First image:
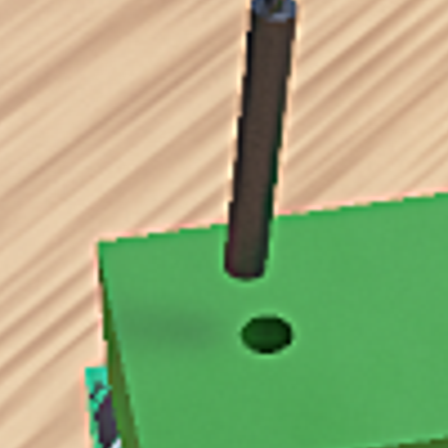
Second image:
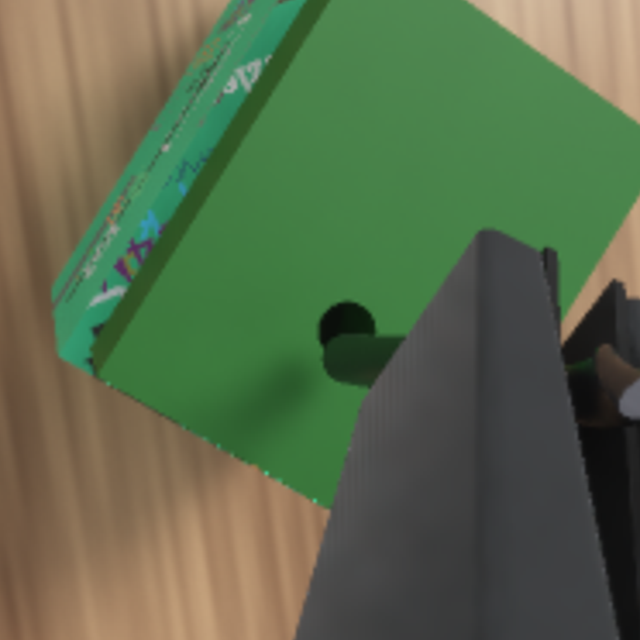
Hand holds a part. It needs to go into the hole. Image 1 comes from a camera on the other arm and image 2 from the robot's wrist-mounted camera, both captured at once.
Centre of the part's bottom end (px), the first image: (244, 269)
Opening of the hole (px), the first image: (266, 334)
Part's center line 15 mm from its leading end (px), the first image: (258, 146)
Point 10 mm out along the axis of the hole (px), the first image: (266, 261)
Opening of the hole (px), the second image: (347, 330)
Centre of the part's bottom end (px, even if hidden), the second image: (345, 358)
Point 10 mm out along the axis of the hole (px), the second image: (367, 343)
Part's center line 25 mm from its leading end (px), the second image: (419, 366)
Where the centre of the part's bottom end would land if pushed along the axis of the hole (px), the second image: (328, 346)
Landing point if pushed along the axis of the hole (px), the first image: (245, 332)
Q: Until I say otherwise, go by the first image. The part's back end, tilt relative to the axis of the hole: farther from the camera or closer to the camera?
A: Farther
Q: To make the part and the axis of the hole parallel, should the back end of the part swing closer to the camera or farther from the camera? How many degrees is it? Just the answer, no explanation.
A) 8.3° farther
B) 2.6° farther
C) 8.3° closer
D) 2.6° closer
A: D
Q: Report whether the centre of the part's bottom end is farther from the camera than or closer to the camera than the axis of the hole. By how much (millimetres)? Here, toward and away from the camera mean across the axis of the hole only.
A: 0.3 mm farther
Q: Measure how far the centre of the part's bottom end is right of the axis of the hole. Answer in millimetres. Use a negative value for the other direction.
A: -2.2
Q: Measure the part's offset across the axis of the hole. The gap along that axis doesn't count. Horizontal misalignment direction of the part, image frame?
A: left
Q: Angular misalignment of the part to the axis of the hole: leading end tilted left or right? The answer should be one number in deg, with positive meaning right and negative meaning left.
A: -5.7
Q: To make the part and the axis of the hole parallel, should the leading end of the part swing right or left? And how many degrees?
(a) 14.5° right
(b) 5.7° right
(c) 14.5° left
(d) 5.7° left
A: b
